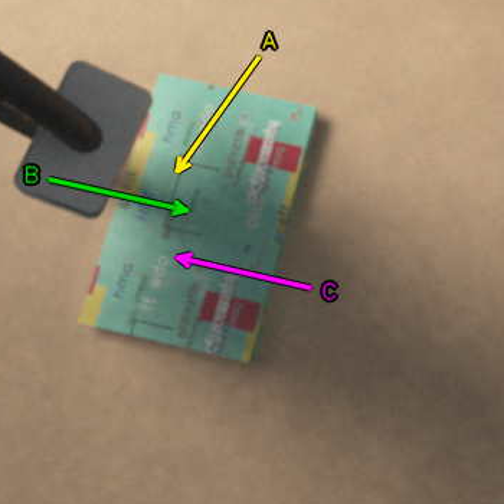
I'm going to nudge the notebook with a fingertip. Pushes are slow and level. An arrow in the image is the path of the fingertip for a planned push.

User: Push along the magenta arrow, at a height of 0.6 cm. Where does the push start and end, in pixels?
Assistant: From (309, 287) to (178, 257)

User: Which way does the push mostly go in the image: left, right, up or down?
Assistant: left

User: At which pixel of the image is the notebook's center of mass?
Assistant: (204, 212)

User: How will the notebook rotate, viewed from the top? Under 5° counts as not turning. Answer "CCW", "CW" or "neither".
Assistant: CW
